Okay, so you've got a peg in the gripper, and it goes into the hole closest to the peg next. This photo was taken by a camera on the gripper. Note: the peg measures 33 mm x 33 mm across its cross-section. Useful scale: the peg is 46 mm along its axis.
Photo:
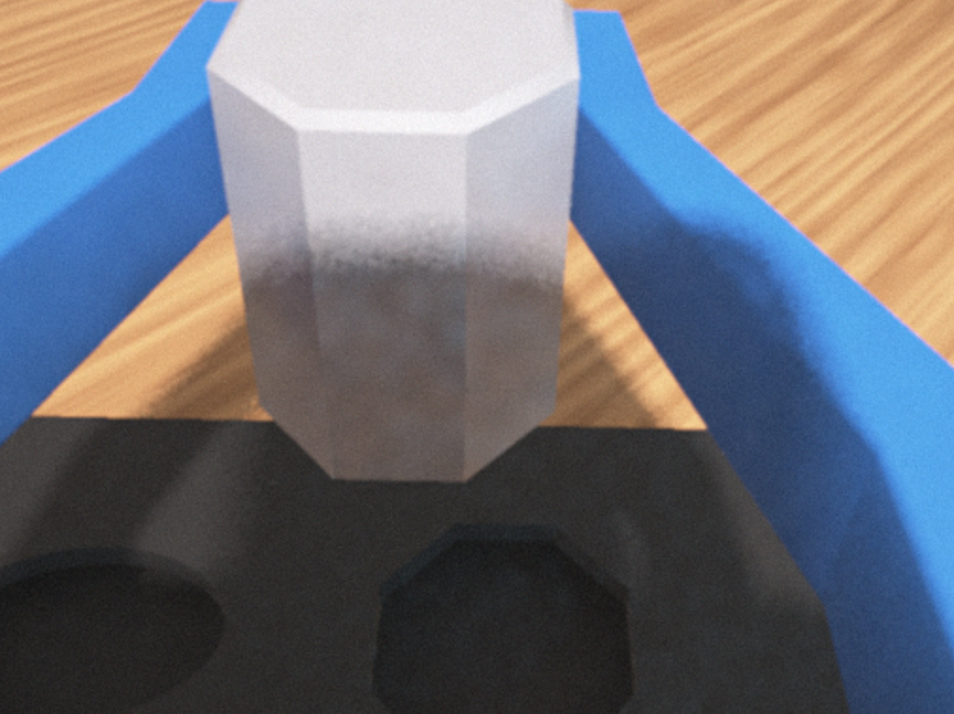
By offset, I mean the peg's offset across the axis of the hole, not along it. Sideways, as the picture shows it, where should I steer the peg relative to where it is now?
Further right
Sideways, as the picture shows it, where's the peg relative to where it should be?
Too far left
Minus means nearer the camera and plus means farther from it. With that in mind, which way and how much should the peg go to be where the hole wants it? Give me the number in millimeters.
-8.0 mm
